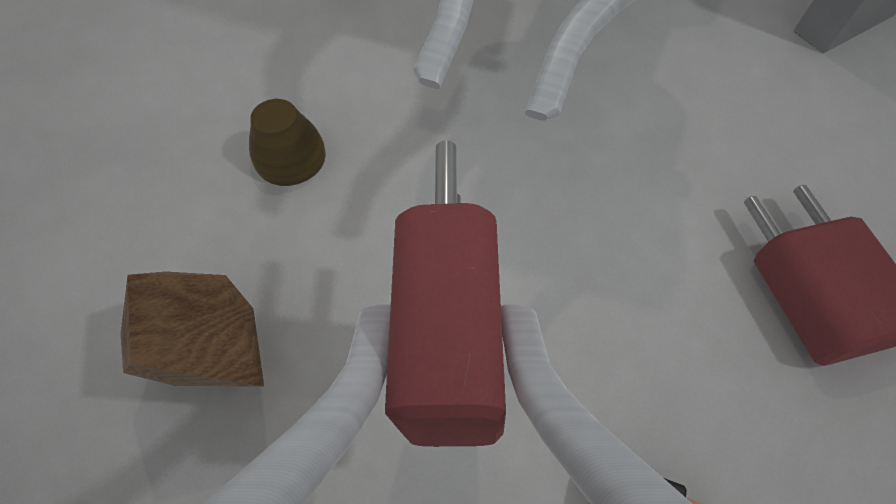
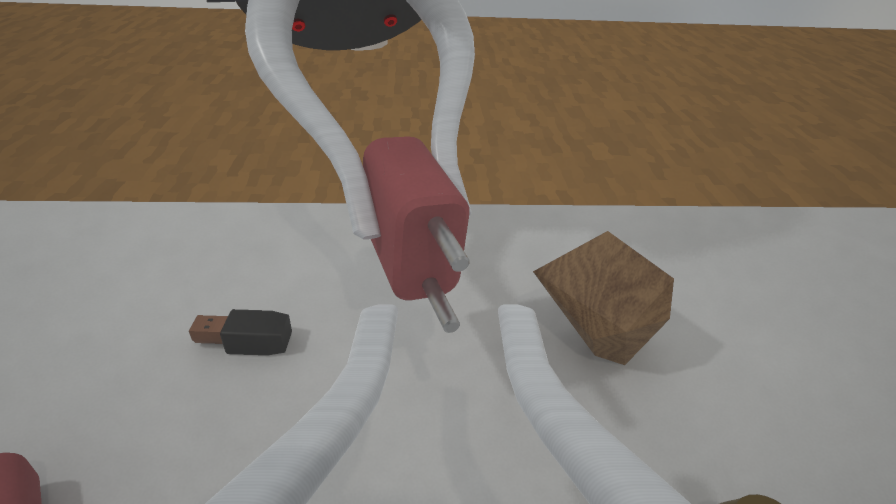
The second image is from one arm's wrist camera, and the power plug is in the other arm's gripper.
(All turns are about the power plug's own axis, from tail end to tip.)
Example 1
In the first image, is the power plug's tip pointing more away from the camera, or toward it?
Away
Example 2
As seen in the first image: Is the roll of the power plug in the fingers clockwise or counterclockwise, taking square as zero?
Counterclockwise
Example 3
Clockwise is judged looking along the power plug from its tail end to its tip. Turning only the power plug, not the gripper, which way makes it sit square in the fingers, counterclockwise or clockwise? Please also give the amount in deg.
4.1° clockwise
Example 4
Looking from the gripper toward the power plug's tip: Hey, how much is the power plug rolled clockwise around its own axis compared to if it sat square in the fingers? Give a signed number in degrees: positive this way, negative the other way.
-4.1
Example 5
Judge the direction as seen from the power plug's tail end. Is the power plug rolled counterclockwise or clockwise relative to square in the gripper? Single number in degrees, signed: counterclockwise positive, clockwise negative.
4.1
